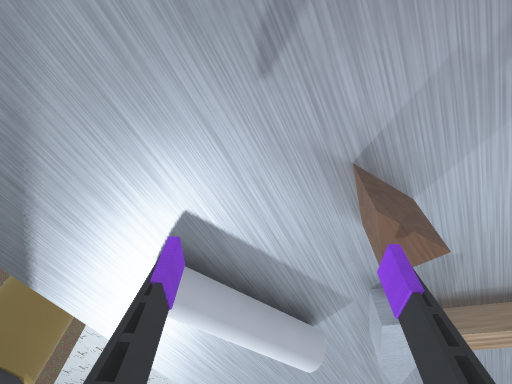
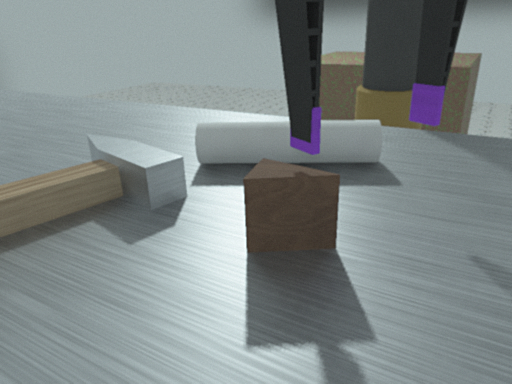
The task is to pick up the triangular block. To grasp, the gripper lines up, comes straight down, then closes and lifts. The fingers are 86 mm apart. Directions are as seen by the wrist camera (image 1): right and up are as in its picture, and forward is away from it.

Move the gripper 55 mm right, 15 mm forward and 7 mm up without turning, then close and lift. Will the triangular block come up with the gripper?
Yes.

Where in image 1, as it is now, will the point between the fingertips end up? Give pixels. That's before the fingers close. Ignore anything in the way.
[392, 233]

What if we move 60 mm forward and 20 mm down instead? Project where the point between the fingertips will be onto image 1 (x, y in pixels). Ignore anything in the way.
[273, 264]

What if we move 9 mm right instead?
[303, 254]

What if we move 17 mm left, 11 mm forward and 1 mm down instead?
[243, 250]

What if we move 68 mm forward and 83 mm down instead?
[272, 354]

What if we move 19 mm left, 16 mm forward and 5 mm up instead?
[240, 236]

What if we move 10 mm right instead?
[305, 255]
